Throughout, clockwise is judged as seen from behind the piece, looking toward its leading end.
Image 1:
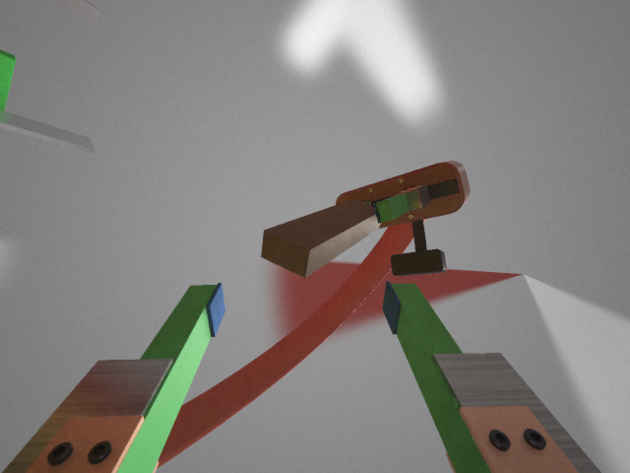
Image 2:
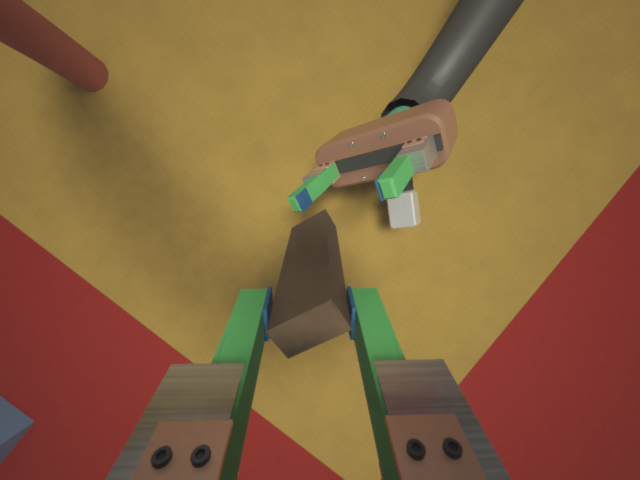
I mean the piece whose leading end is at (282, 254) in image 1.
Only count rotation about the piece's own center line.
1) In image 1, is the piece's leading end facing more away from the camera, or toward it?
Toward
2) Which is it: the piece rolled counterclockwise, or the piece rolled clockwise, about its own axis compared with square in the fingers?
Counterclockwise
